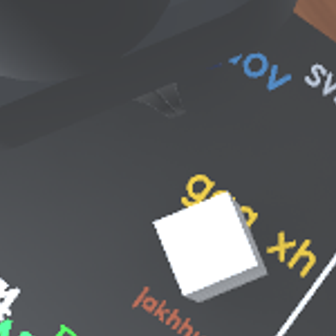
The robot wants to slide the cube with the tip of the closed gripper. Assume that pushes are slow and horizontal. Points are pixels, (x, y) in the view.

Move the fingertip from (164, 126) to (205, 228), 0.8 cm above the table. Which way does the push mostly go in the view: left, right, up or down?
down

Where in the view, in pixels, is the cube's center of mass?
(212, 249)

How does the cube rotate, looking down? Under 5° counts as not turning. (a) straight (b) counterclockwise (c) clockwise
a
